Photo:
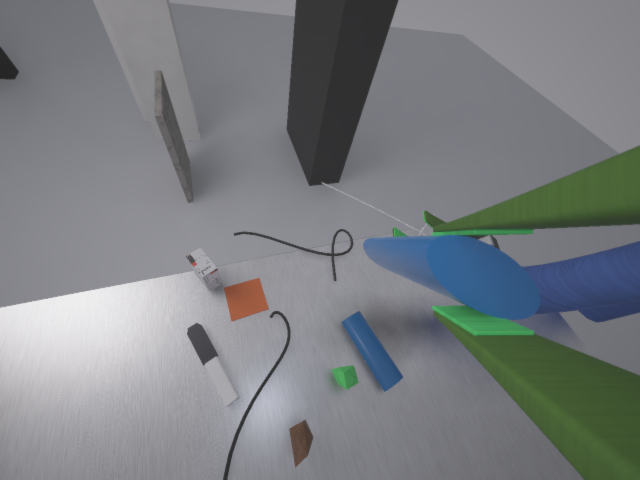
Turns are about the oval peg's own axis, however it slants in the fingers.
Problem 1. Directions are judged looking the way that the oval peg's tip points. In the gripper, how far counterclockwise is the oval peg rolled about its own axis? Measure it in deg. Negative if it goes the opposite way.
-31
